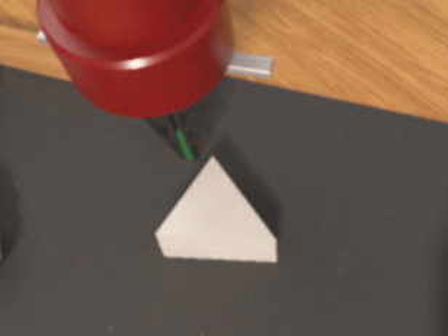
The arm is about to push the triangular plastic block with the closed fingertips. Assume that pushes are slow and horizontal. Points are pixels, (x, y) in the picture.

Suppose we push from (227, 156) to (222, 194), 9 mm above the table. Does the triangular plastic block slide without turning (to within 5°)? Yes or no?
No
